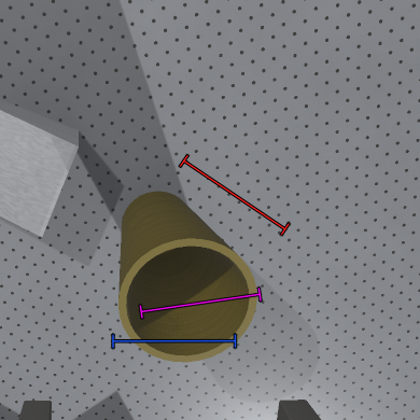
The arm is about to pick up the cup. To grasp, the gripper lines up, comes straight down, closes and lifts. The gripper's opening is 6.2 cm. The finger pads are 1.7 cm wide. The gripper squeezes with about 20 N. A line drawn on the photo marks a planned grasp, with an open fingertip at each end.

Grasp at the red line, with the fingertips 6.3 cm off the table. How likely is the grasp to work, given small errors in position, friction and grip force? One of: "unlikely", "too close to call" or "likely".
unlikely
